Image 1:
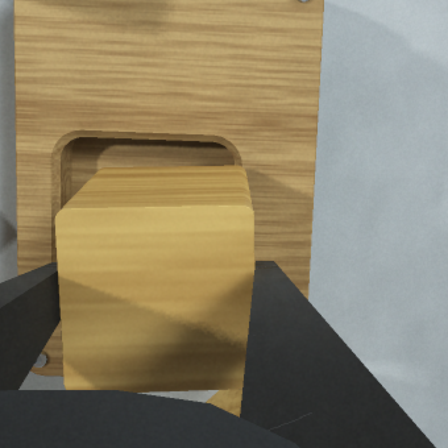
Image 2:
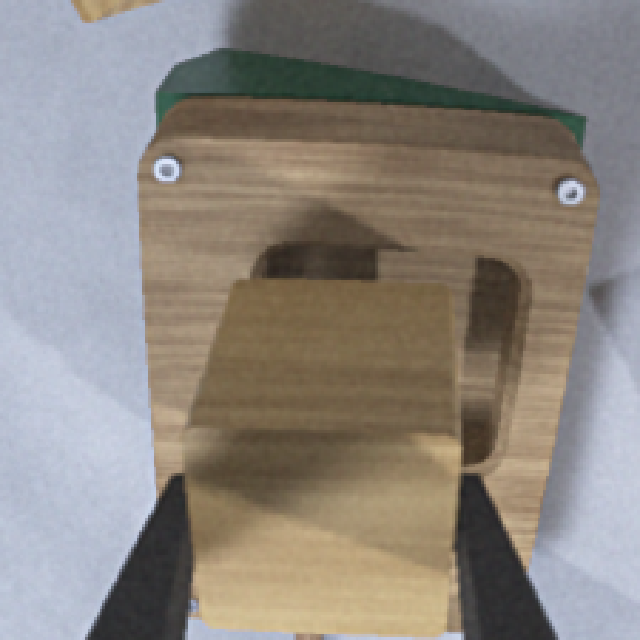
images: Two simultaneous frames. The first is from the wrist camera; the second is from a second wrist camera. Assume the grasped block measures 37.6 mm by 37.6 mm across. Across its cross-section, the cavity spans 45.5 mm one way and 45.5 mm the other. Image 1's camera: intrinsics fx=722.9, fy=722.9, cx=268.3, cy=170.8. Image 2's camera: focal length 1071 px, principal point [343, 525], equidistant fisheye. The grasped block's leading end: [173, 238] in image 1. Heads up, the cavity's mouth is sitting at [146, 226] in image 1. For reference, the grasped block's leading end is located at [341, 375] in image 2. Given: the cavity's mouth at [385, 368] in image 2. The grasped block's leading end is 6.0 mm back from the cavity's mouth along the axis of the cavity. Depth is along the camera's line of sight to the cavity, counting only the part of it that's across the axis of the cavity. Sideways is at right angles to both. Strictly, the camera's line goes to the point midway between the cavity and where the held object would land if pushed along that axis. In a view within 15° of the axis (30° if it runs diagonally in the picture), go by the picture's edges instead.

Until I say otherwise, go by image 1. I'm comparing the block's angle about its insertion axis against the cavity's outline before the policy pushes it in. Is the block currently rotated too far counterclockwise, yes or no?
Yes.

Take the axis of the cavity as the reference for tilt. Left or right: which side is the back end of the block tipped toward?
Right

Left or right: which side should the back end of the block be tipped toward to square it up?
Left
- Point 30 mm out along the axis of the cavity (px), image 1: [126, 258]
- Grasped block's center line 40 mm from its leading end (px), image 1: [160, 291]
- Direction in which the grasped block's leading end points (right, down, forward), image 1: [-0.06, -0.17, 0.98]
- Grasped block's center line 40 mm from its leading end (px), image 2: [324, 514]
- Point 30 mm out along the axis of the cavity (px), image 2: [386, 465]
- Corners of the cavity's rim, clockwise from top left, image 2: [261, 249], [525, 265], [493, 474], [260, 462]
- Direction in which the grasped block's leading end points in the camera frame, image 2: [0.06, -0.62, 0.78]
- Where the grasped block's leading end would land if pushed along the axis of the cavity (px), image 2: [342, 358]
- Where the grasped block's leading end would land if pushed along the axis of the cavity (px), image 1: [175, 232]
